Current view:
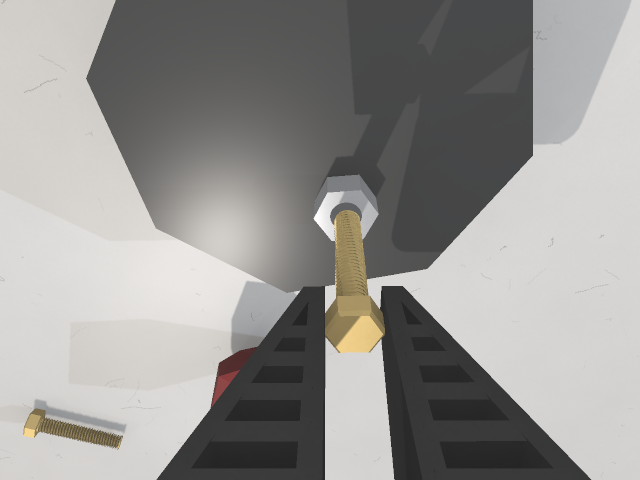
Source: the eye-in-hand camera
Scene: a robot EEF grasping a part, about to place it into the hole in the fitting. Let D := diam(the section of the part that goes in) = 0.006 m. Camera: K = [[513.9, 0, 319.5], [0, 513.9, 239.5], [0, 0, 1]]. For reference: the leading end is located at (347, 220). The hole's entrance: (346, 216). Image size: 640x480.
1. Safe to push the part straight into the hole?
Yes. It's lined up and straight, so guide it straight in.
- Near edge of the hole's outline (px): (345, 202)
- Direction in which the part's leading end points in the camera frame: [0.01, -0.54, 0.84]
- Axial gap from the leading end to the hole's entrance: 2 mm
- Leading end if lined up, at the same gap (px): (346, 221)
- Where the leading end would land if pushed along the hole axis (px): (347, 215)
